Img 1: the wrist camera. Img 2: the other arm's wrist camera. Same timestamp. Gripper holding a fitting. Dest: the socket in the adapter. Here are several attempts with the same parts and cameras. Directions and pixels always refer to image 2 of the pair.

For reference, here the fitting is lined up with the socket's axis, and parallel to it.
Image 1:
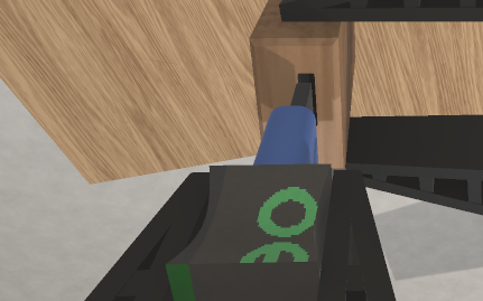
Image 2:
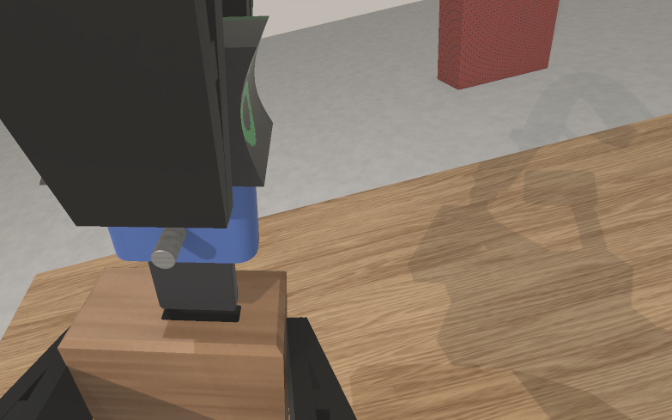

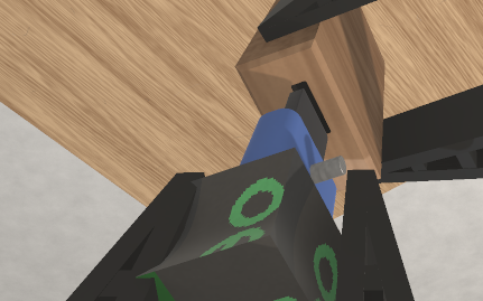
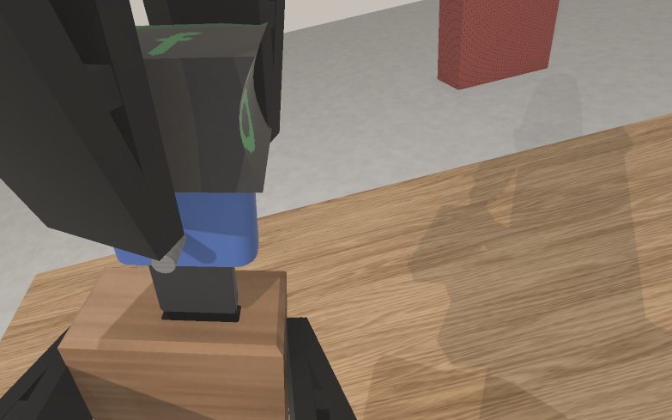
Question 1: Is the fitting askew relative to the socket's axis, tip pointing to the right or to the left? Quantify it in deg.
0°

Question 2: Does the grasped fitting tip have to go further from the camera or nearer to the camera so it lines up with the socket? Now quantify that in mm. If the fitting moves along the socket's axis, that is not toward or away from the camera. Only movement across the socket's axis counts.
0.2 mm nearer

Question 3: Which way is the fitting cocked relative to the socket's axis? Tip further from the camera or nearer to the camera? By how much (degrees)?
0°
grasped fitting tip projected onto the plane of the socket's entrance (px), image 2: (201, 311)

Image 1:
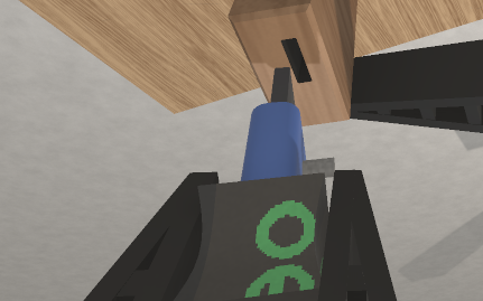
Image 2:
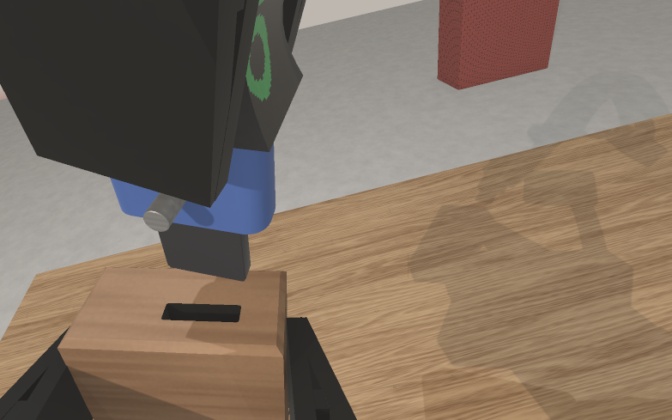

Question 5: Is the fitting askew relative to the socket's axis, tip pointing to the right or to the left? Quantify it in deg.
1° right

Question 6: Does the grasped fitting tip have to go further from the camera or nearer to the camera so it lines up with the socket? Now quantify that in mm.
1.0 mm further

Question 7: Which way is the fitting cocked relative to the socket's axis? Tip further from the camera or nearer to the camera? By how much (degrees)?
6° further
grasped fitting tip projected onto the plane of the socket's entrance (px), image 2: (216, 313)
